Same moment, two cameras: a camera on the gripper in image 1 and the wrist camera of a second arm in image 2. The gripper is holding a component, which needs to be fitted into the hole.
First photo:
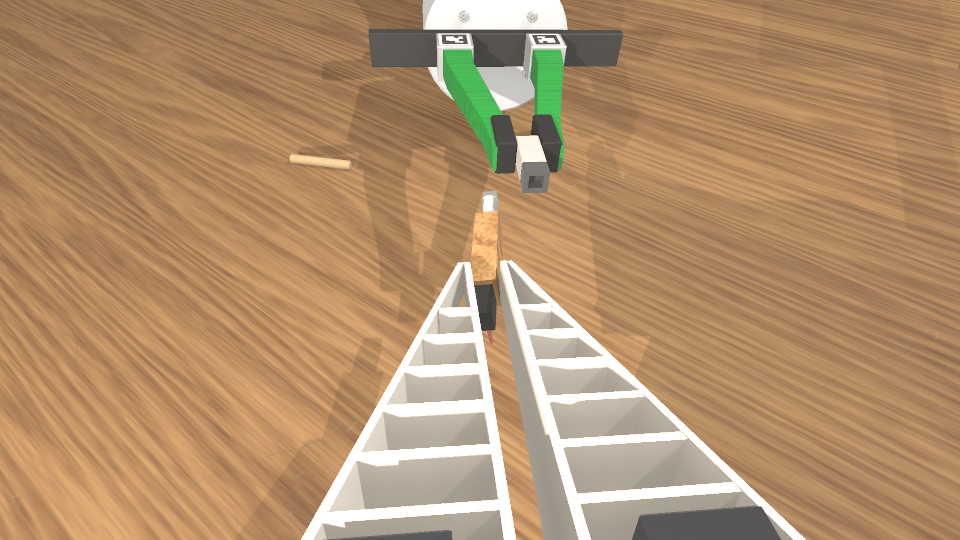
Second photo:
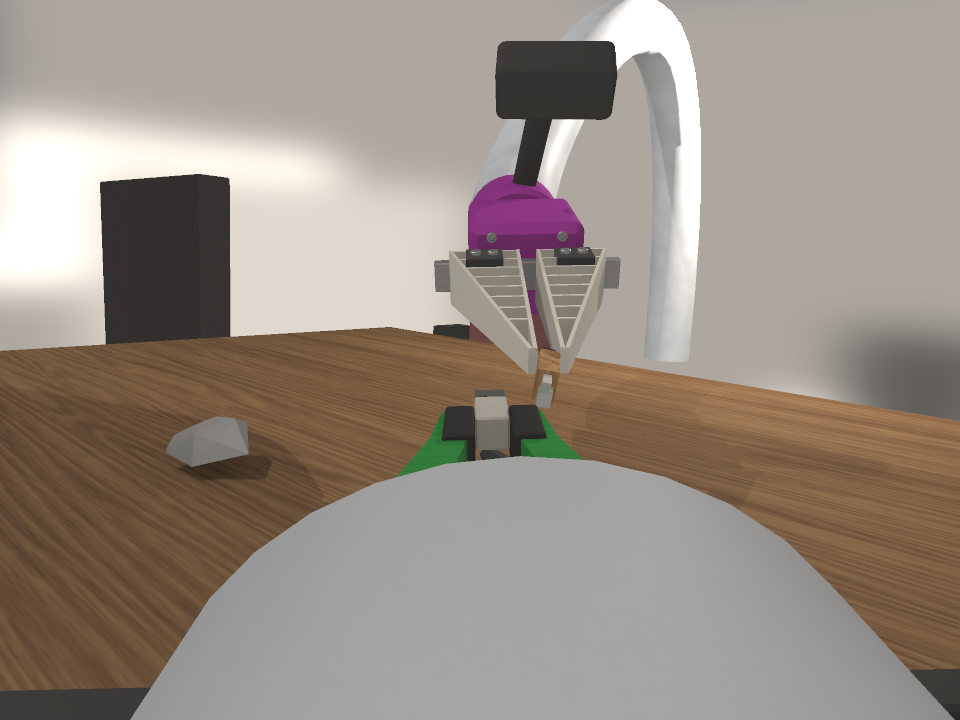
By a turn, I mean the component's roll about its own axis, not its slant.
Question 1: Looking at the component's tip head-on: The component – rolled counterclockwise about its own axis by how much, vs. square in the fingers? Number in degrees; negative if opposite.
-11.5

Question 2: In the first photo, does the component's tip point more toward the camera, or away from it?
Away

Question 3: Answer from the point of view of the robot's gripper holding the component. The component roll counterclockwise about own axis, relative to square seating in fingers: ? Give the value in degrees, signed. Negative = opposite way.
11.5

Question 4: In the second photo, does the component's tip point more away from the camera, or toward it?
Toward
